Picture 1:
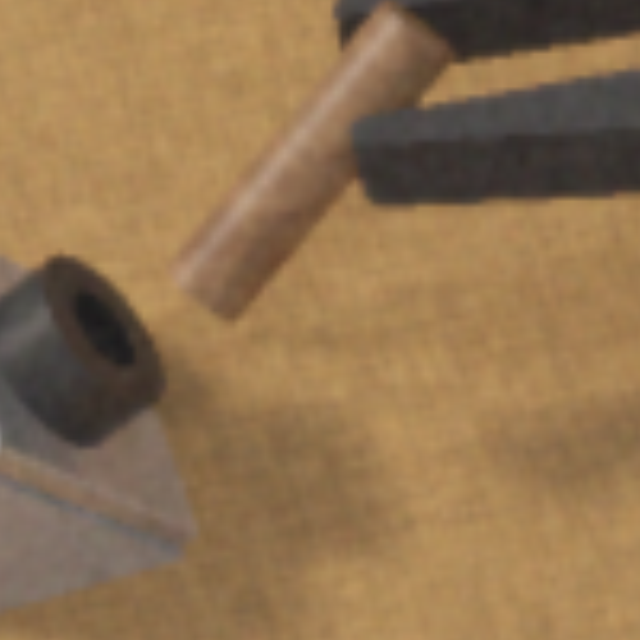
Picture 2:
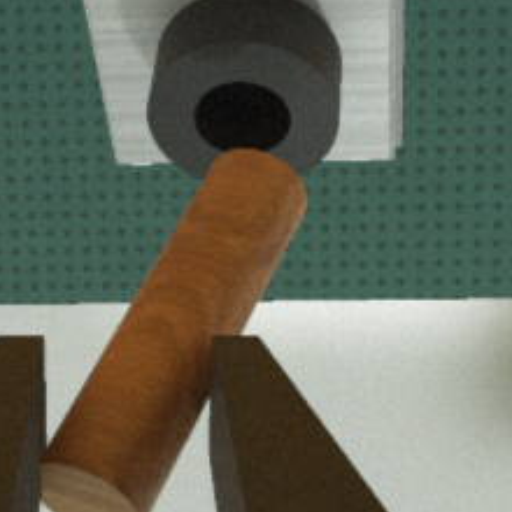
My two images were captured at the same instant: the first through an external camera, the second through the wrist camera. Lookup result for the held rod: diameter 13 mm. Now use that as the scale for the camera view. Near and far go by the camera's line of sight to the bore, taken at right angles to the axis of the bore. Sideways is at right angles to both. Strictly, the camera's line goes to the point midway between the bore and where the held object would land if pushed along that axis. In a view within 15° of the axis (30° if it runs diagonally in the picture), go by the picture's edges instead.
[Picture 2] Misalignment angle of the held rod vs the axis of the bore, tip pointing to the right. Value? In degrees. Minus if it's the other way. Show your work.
Tip at (258, 188)
30 mm back along its center line: (161, 364)
If it were straight, that would be at (239, 377)
The difference has a component of 79.0 px to the left
At about 8.95 px/mm, that's 79.0 / 8.95 = 8.8 mm
Its tail end leans asin(8.8 / 30) = 17° that way, so its tip points to the right
Answer: 17
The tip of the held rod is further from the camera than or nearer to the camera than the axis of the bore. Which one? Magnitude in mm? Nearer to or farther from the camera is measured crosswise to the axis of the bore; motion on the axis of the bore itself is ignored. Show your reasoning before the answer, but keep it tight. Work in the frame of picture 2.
Picture 2: tip at (258, 188), bore at (242, 119)
Picture 1: tip at (201, 293), bore at (103, 329)
Let g be the gap along the axis, d the offset away from picture 2's camera, and s the offset to the right in picture 2
s ≈ 3.1 mm
In picture 2 it looks 8.3 mm out along the axis: 0.66 g + 0.75 d - 0.01 s = 8.3
In picture 1 it looks 14.4 mm out along the axis: 0.91 g - 0.29 d - 0.3 s = 14.4
Solving: g = 15.9 mm, d = -2.9 mm
Answer: 2.9 mm nearer
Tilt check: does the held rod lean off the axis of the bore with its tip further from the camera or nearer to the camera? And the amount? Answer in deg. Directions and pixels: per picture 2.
2° nearer
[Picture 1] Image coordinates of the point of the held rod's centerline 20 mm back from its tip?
(288, 187)
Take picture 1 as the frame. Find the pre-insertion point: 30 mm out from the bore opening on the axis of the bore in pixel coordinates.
(256, 215)
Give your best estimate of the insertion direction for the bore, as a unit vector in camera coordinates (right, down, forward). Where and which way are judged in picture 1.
[-0.76, 0.49, 0.43]
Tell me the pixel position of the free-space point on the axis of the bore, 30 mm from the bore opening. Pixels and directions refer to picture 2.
(222, 284)
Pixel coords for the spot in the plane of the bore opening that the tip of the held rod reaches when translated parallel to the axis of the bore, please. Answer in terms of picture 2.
(266, 105)
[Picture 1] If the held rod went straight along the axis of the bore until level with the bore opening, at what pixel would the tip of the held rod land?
(121, 353)
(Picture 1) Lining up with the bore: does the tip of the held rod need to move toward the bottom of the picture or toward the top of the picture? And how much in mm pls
4.2 mm up
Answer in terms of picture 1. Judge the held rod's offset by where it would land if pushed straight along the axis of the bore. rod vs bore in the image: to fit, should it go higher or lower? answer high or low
high
